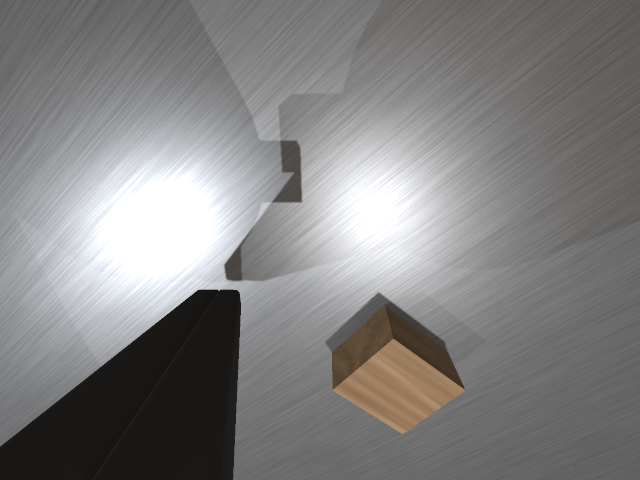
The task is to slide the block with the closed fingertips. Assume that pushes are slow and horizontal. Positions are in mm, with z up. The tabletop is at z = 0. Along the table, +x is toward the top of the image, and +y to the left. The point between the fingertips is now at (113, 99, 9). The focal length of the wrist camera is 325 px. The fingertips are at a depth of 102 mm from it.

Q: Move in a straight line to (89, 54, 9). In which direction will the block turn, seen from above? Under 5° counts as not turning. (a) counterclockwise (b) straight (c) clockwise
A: b

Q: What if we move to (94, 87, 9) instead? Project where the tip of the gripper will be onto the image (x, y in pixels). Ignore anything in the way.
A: (264, 345)

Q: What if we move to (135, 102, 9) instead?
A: (201, 231)
